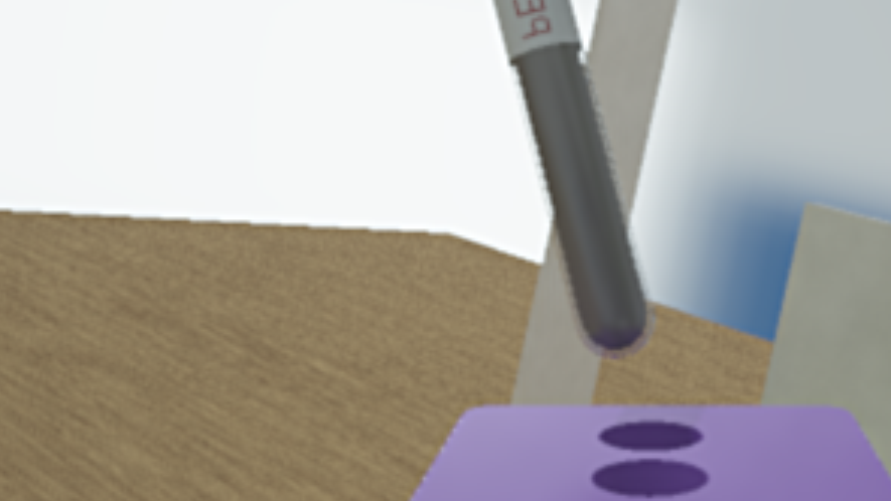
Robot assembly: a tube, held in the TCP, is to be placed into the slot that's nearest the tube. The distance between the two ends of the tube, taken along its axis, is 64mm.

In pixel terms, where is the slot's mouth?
(650, 435)
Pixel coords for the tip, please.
(624, 356)
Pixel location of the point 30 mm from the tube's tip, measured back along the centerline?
(550, 70)
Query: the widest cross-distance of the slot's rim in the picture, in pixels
105 px
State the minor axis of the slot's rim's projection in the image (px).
30 px
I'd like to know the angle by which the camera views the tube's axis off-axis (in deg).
88.9°
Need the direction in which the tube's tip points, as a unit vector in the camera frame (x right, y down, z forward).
[0.26, 0.95, -0.15]
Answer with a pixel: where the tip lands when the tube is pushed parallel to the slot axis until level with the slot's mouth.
(624, 431)
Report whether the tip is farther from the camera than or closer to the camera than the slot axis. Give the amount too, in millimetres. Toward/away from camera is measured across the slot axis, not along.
farther, 1.4 mm
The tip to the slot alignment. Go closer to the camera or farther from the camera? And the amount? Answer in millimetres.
closer, 1.4 mm
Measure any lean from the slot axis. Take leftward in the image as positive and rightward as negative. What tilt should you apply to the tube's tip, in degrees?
15.0°
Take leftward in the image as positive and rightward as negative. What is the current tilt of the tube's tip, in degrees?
-15.0°
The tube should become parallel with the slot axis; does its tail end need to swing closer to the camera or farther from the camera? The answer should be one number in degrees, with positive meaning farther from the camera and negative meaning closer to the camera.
-11.3
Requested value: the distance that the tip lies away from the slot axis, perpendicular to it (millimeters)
2.9 mm
